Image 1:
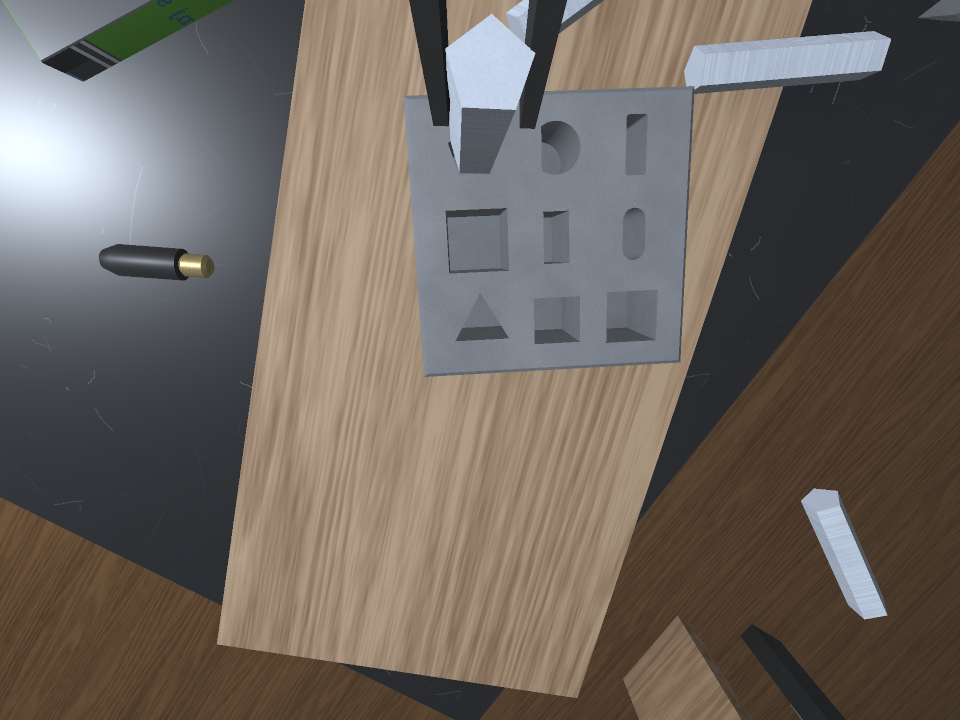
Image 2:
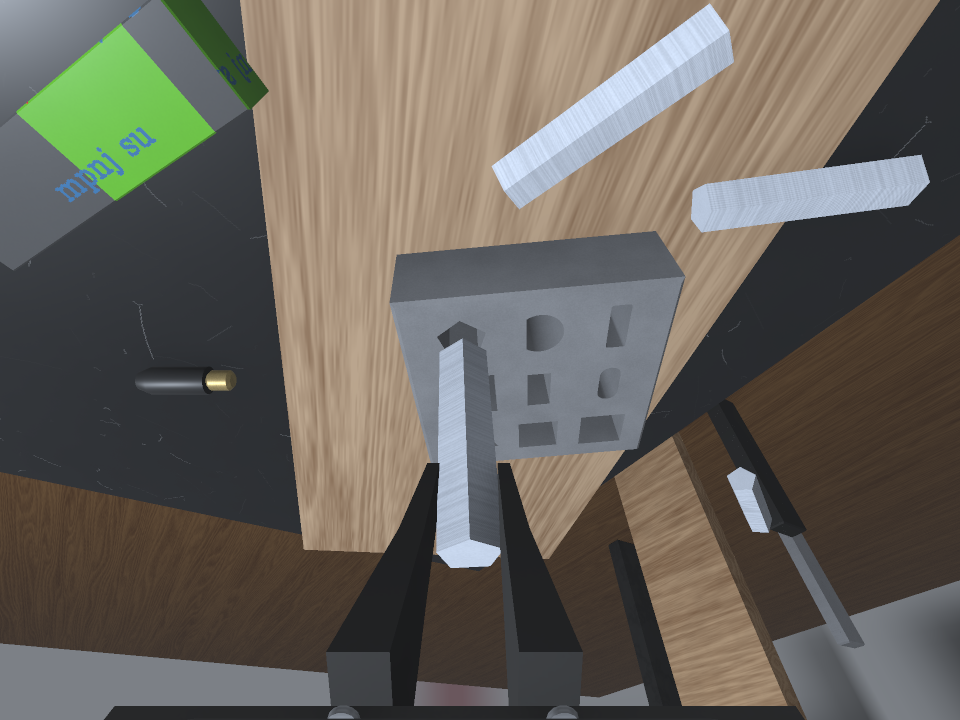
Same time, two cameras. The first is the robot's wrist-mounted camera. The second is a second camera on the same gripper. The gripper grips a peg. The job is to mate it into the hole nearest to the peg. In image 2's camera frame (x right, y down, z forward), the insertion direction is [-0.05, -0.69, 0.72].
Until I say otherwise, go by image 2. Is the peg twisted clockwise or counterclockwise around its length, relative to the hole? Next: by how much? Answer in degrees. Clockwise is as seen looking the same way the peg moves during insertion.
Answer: 4° clockwise
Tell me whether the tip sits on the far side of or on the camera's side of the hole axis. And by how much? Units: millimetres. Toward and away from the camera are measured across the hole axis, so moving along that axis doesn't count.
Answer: 1.8 mm to the far side
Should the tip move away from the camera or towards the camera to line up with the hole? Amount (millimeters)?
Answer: 1.8 mm towards
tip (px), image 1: (475, 150)
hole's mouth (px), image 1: (473, 151)
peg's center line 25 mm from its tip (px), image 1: (477, 136)
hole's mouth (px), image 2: (462, 340)
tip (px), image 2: (463, 356)
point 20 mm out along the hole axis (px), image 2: (463, 370)
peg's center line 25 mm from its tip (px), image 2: (464, 396)
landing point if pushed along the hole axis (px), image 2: (462, 343)
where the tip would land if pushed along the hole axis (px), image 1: (474, 155)
